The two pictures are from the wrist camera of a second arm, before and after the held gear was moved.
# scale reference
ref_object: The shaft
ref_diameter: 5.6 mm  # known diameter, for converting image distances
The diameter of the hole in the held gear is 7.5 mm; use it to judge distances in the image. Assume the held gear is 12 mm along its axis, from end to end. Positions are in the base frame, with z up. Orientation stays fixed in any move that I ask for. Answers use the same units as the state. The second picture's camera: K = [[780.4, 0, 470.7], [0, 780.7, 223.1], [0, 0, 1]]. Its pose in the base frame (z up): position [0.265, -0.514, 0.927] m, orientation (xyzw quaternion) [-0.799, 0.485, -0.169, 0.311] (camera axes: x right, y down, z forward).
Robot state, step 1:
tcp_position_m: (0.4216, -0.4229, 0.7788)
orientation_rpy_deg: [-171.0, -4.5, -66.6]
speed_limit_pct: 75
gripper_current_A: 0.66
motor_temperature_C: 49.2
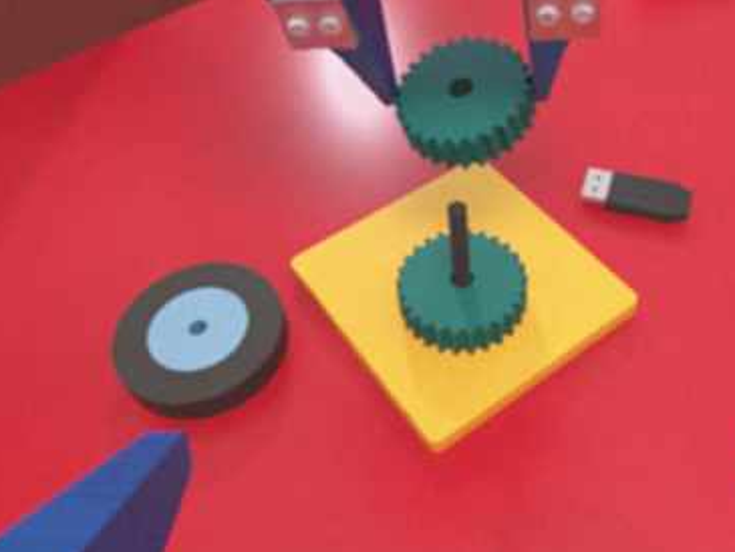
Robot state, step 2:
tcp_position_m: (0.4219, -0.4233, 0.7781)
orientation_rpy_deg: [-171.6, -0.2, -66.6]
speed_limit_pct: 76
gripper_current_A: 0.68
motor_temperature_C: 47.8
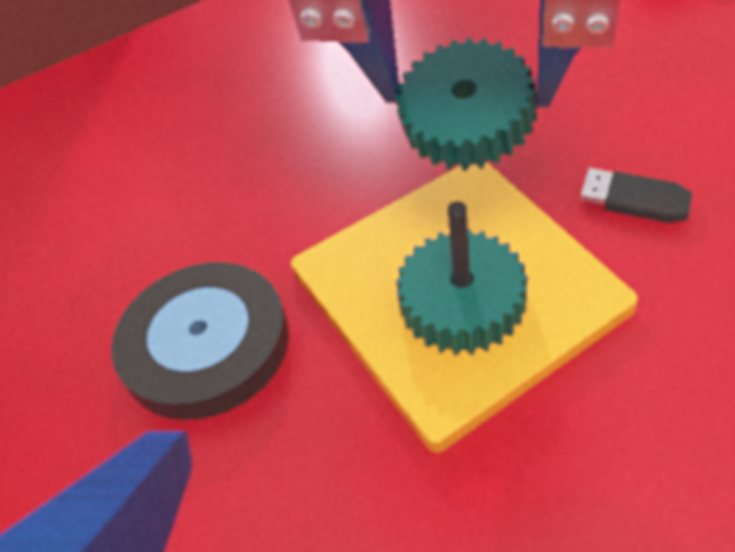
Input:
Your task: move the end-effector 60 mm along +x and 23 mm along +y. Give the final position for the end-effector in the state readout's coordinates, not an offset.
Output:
(0.4819, -0.4003, 0.7781)
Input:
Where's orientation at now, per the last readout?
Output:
[-171.6, -0.2, -66.6]
